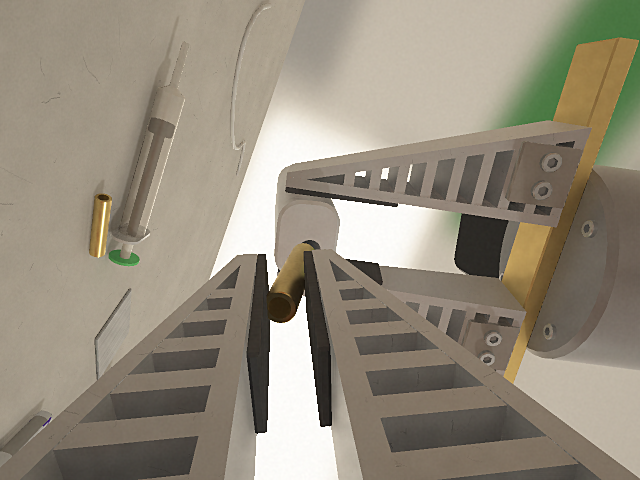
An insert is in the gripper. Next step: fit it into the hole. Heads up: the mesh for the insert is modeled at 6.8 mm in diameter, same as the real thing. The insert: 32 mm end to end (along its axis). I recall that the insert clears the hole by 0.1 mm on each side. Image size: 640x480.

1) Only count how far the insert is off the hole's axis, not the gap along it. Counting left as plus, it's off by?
2 mm
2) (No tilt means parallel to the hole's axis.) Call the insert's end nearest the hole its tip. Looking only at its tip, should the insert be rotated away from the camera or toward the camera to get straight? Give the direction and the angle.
Toward the camera, 7°
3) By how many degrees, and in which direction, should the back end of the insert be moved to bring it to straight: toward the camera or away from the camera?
7°, away from the camera
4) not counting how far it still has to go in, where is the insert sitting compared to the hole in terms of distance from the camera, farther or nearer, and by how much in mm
nearer, 5 mm
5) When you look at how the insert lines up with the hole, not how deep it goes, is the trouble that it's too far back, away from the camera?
No
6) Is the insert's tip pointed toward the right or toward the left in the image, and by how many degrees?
Toward the right, 11°
